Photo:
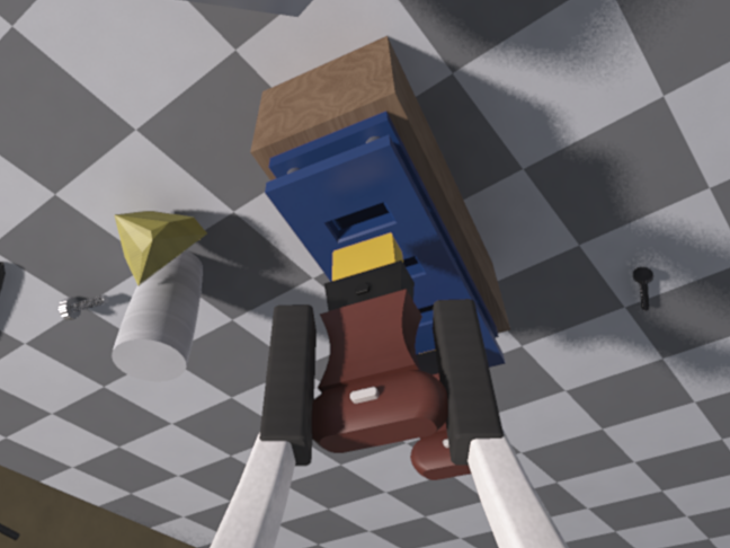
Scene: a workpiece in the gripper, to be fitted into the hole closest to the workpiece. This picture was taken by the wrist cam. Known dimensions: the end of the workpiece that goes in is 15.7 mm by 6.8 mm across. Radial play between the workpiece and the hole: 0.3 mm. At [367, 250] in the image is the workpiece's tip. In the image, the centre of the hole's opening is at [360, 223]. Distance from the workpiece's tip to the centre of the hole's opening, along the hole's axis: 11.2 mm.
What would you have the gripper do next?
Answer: Move the workpiece 1.4 mm left and 1.3 mm away from the camera. Then push it straight in.
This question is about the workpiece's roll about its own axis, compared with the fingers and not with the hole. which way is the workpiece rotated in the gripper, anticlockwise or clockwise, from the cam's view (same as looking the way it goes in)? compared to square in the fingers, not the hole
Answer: anticlockwise
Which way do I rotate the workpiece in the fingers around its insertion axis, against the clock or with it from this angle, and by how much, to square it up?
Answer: With the clock, 21°
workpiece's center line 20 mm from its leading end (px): [370, 315]
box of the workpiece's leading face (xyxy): [334, 232, 400, 266]
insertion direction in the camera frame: [0.04, -0.65, 0.76]
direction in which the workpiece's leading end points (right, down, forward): [0.03, -0.65, 0.76]
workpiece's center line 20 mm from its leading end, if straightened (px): [370, 315]
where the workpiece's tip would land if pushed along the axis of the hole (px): [365, 219]
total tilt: 0°
